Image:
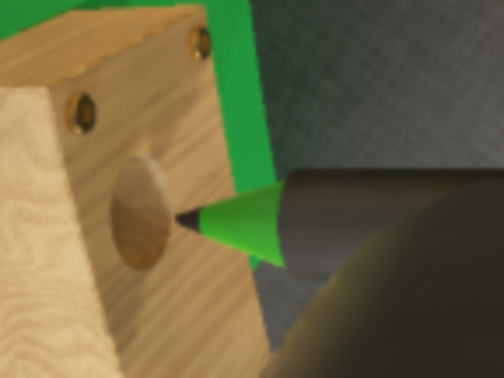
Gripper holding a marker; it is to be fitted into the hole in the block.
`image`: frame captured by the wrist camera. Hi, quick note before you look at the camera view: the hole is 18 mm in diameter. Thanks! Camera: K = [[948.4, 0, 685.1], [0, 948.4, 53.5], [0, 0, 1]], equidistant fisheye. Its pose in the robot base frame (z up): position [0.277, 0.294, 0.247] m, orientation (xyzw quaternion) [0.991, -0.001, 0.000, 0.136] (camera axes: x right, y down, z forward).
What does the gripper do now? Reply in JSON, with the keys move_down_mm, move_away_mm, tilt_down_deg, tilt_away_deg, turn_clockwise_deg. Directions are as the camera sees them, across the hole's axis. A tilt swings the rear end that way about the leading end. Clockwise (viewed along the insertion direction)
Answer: {"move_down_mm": -0.6, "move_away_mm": 0.6, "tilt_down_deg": 0, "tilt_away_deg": 0, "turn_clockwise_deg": 0}
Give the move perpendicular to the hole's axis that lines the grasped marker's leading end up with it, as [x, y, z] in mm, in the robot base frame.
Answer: [0.0, 0.3, -0.8]
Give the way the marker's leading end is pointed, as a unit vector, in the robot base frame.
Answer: [-1.00, -0.02, 0.00]
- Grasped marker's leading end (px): (177, 219)
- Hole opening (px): (142, 213)
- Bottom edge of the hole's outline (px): (142, 272)
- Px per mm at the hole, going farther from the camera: 3.4
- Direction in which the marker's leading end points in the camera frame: [-1.00, 0.02, 0.01]
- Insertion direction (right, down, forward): [-1.00, 0.02, 0.01]
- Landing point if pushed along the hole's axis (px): (140, 217)
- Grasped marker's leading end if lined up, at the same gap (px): (179, 215)
